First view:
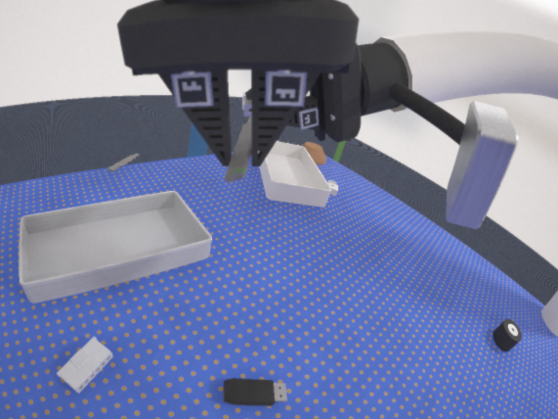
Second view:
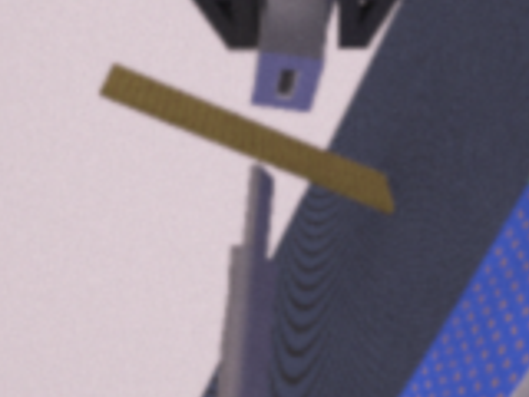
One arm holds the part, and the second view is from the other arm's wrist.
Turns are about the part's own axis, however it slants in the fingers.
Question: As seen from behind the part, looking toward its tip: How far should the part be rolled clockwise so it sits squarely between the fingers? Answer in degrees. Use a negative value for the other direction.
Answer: 26
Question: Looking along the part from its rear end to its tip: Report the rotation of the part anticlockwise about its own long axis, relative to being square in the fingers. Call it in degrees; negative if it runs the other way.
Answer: 26
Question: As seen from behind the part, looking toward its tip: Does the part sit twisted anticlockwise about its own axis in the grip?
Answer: yes
